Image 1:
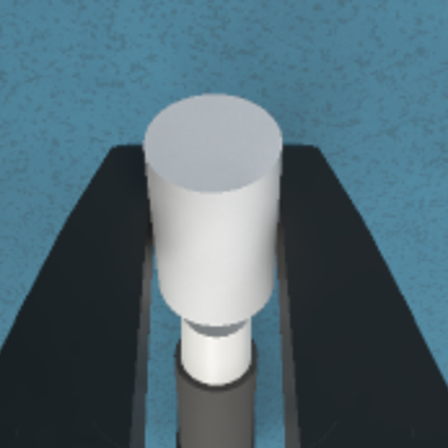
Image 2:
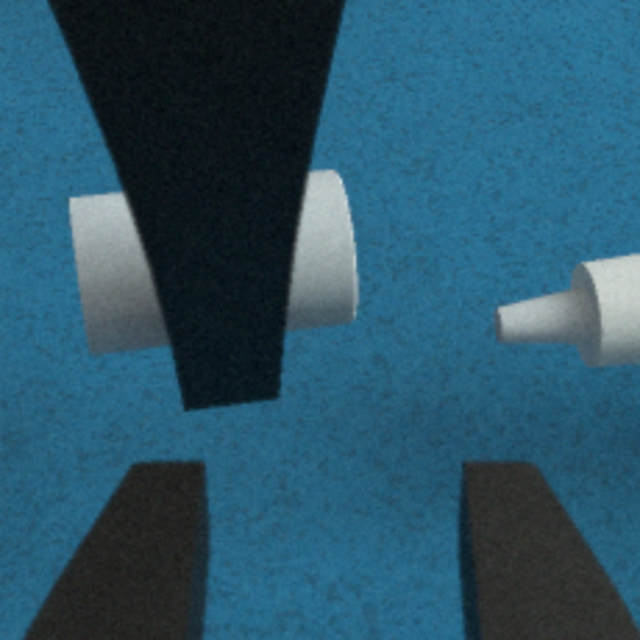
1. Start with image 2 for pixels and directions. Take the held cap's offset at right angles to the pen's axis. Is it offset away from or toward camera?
Toward
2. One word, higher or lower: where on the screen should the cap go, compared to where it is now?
lower
